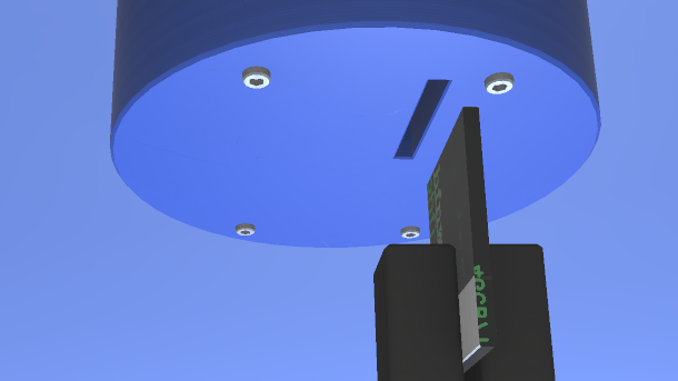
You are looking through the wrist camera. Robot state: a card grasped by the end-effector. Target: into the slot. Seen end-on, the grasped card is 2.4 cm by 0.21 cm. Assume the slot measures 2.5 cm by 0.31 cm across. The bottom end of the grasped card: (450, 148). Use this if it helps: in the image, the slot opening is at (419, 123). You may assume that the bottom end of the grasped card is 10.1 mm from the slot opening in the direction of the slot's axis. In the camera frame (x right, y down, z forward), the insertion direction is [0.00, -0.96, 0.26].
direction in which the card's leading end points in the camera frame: [0.00, -0.96, 0.26]
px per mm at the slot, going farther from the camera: 3.0
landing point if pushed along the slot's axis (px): (446, 86)

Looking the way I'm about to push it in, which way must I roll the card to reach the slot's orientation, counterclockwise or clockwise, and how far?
Clockwise, 3°.

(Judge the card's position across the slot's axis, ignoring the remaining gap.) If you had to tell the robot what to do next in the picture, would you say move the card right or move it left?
I'd say move it left.

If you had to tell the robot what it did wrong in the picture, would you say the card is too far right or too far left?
I'd say it's too far right.

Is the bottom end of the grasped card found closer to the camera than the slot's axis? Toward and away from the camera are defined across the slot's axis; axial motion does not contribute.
yes

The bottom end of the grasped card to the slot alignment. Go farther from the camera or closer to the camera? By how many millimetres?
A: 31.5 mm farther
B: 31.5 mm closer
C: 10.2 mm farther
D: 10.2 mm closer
C
